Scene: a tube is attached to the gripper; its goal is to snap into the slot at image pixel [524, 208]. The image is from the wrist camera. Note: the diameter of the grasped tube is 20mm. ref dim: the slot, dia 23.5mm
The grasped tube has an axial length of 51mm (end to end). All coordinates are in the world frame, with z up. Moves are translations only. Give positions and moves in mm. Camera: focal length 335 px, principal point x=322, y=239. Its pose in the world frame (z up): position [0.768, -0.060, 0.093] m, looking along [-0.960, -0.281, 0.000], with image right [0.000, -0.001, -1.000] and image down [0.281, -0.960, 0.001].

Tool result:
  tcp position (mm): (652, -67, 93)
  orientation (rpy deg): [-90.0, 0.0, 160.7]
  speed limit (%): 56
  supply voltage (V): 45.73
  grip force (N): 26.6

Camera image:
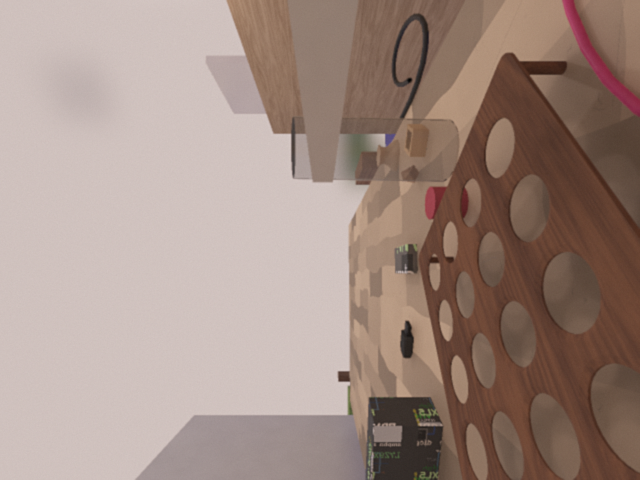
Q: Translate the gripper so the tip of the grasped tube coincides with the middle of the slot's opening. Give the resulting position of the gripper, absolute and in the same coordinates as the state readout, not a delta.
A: (652, -86, 64)
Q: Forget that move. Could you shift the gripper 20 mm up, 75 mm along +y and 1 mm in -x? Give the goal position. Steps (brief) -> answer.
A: Now at (652, -67, 93)
Move by (-1, 75, 20)
x: 652 - 1 = 651
y: -67 + 75 = 8
z: 93 + 20 = 113
So: (651, 8, 113)
